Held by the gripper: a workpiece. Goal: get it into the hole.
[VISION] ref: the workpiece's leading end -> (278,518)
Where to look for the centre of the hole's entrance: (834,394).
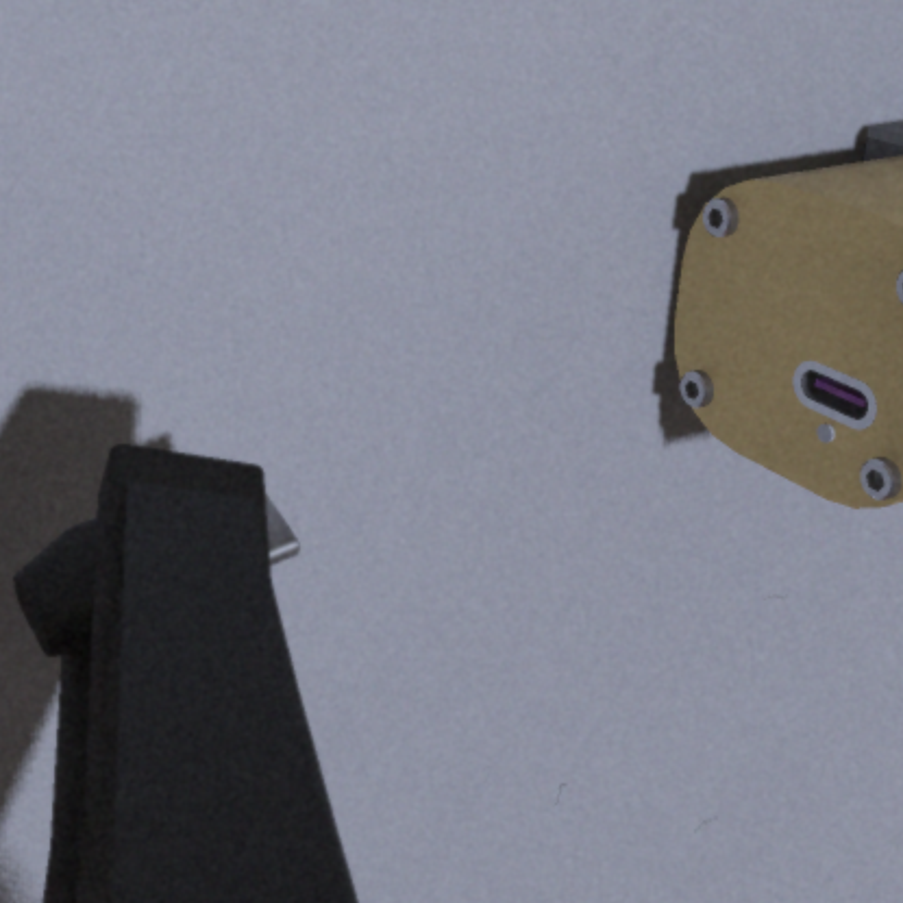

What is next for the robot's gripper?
Swing the workpiece's rear end 8° up in the image and 6° towards the camera, pivoting on its tip. Twist it 22° counterclockwise, as seen from its rear end. Move the workpiece 1 mm towards the camera. Then push it straight in.
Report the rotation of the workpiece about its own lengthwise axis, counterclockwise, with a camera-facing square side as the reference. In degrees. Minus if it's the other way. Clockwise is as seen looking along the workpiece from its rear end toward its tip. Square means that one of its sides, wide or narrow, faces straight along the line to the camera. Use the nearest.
+34
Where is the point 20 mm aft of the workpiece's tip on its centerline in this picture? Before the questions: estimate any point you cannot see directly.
(75,597)
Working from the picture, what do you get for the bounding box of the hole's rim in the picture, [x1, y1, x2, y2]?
[800, 370, 868, 419]
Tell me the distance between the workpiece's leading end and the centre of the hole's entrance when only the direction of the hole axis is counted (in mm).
66 mm
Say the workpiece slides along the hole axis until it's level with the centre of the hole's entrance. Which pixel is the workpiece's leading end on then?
(827,391)
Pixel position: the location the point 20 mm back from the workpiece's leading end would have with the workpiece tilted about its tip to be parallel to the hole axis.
(72,566)
